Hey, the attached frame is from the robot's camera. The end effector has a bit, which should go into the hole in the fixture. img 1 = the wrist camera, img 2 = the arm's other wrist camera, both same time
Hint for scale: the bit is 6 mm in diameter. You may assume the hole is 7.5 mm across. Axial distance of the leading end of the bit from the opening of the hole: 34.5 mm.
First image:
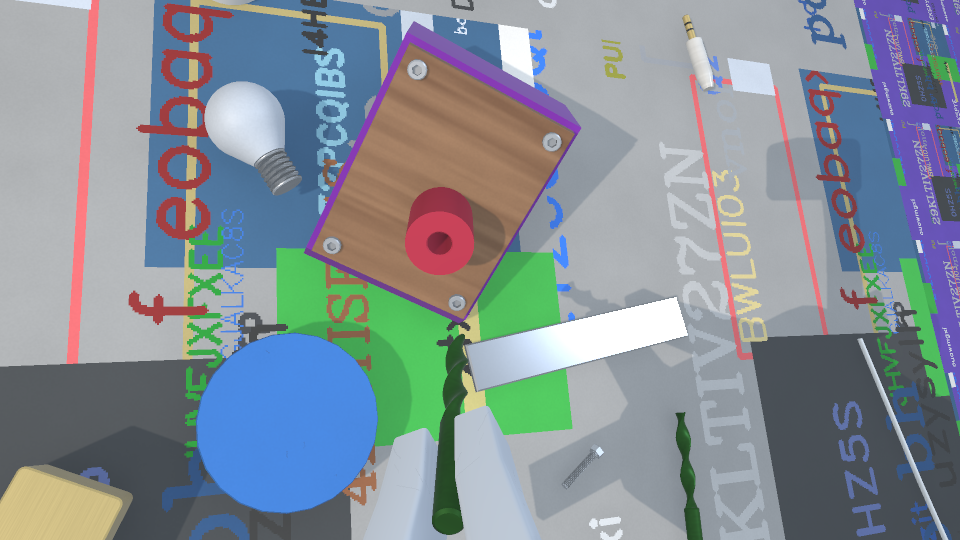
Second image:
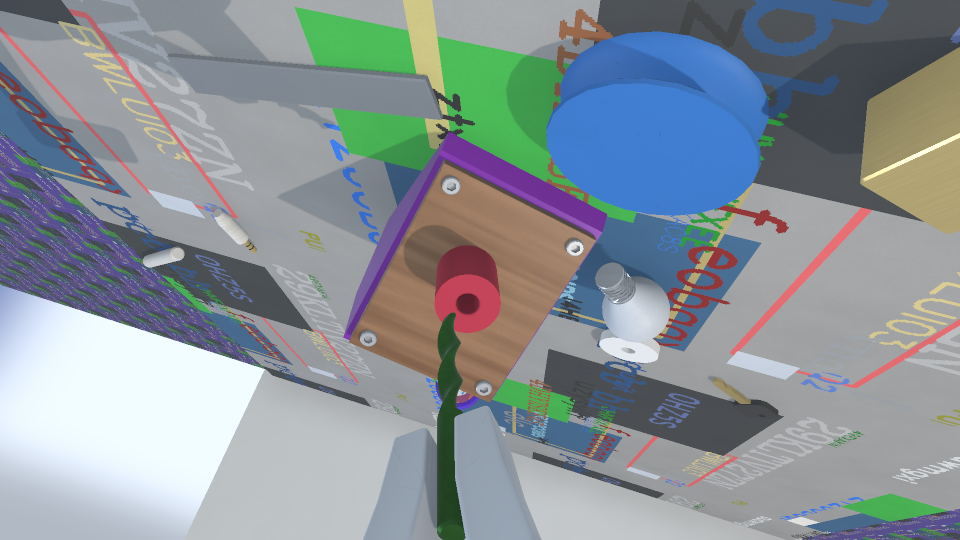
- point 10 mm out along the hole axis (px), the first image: [438, 257]
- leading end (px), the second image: [448, 320]
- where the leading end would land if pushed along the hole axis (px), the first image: [457, 284]
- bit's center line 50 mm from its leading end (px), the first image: [451, 461]
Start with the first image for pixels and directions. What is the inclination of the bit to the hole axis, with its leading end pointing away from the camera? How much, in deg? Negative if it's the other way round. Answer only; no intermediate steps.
3.8
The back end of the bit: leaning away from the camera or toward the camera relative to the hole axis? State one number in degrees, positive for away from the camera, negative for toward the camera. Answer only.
-3.8
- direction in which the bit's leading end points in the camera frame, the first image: [0.00, -0.36, 0.93]
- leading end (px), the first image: [457, 342]
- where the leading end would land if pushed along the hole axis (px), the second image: [450, 265]
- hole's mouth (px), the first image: [439, 244]
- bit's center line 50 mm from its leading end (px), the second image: [452, 461]
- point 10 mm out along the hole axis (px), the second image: [468, 319]
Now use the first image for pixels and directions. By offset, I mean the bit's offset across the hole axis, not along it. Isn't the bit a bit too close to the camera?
No
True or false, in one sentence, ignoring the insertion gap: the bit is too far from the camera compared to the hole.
True, it is too far from the camera.
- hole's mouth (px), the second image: [467, 304]
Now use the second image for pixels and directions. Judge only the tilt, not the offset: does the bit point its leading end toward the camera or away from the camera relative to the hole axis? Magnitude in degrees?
toward, 3.8°
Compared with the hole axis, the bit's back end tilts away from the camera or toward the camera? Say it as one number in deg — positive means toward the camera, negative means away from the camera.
-3.8
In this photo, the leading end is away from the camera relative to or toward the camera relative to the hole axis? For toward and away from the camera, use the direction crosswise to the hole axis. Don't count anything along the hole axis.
toward
